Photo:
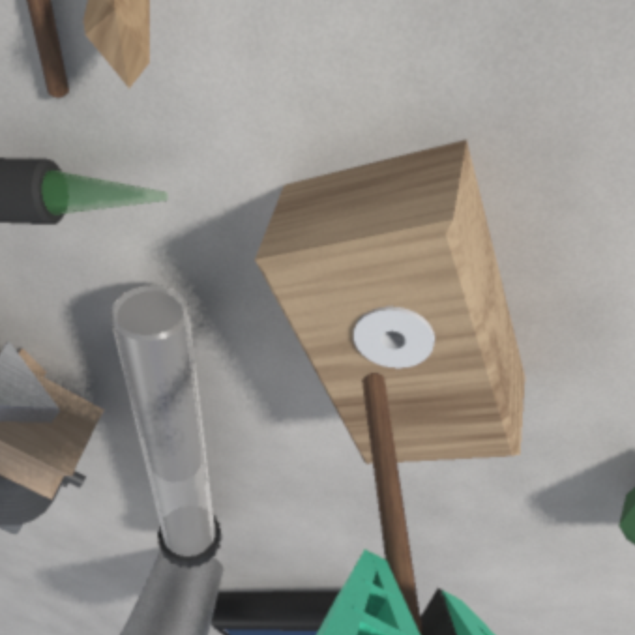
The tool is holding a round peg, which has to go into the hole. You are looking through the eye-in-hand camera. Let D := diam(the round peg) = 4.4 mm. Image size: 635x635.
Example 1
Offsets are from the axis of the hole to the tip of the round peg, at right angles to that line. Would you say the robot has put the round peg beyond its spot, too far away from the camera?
No

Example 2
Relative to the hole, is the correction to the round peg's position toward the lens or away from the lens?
Away from the lens

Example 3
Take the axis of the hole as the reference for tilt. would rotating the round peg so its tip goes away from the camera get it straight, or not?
yes

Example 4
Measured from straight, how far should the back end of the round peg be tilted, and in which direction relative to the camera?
4°, toward the camera

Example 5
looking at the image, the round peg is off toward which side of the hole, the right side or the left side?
the left side

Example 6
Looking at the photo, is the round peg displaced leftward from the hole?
Yes

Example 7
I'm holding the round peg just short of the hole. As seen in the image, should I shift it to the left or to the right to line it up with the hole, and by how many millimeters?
To the right, 2 mm

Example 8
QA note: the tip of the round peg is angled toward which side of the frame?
Left

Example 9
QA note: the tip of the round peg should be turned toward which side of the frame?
Right
